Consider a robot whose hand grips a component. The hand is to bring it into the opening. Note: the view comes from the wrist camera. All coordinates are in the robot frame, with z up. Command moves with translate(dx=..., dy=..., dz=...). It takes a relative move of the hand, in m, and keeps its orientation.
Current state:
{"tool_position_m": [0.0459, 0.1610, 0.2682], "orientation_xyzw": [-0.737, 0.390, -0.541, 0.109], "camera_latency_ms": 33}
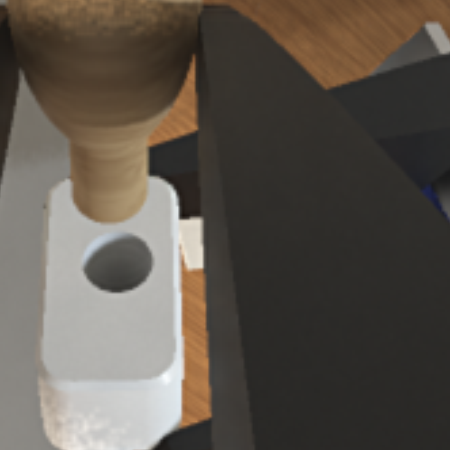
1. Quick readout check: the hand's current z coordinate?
0.2682 m
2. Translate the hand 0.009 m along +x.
translate(dx=0.0090, dy=0.0000, dz=0.0000)
